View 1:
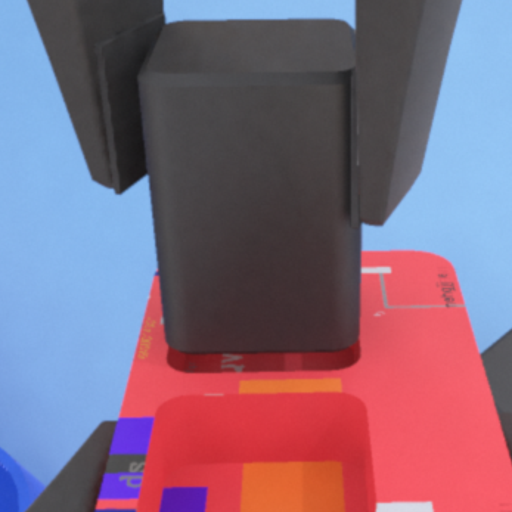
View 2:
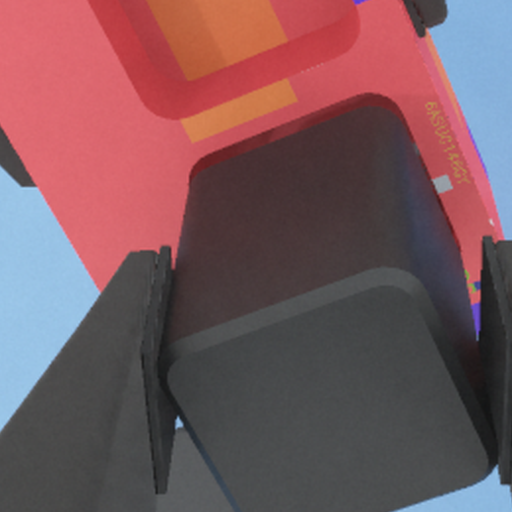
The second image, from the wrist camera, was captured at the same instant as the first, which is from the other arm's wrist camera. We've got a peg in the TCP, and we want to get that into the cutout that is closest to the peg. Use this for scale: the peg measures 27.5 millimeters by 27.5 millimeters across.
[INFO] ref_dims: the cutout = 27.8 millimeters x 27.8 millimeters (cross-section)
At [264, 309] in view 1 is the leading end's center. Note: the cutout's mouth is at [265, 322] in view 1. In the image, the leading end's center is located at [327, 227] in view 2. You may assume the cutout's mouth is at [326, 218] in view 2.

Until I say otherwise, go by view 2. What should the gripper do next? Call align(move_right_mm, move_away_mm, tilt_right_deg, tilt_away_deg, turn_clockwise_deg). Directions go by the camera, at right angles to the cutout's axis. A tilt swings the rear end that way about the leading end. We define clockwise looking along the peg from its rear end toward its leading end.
align(-0.1, 0.0, 0, 0, 0)
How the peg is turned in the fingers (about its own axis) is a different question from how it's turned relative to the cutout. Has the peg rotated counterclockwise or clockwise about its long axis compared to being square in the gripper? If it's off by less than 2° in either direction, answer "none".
counterclockwise
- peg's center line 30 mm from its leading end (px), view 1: [256, 112]
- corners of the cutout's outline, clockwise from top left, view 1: [181, 280], [353, 277], [362, 370], [162, 374]
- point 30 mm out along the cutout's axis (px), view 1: [256, 127]
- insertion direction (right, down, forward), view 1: [0.01, 0.83, 0.56]
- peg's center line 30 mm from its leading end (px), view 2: [329, 369]
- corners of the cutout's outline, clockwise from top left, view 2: [176, 166], [389, 81], [471, 268], [270, 342]
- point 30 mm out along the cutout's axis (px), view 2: [330, 356]
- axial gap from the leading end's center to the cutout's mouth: 2.1 mm
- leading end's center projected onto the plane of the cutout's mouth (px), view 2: [327, 219]
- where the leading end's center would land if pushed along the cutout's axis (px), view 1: [264, 321]
